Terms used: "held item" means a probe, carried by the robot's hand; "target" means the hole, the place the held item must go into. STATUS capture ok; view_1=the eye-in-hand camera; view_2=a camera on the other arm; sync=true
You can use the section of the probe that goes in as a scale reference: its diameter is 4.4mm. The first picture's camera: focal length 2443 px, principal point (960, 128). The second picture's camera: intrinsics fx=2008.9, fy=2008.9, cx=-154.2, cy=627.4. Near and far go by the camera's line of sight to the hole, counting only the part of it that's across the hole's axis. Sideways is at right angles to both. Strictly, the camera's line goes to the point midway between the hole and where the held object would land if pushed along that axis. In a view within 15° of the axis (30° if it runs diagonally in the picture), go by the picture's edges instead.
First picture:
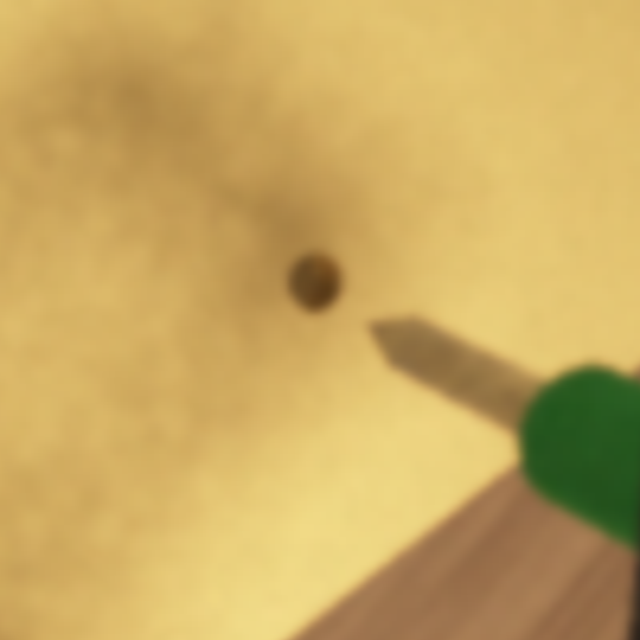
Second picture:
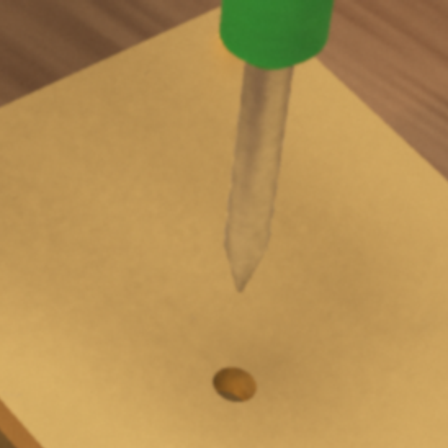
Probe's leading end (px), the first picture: (371, 324)
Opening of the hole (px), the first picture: (315, 283)
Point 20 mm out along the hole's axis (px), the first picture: (444, 298)
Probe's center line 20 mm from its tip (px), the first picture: (495, 389)
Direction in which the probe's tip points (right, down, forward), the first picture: [-0.61, -0.15, 0.78]
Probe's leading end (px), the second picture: (239, 290)
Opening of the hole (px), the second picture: (234, 384)
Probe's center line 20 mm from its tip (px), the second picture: (259, 138)
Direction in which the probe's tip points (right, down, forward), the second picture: [0.07, 0.56, 0.82]
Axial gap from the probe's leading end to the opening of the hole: 12.8 mm
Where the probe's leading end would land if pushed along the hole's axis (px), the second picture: (210, 370)
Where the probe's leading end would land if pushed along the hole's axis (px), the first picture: (292, 313)
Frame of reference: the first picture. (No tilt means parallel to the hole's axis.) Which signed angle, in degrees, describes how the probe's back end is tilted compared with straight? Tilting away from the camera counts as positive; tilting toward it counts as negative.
-2°
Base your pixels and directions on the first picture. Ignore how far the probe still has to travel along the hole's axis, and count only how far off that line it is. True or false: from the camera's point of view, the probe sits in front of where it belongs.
True
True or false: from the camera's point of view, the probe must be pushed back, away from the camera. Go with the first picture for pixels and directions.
True
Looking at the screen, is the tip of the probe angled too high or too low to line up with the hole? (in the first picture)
Too high
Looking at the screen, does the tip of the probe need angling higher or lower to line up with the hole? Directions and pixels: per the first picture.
Lower
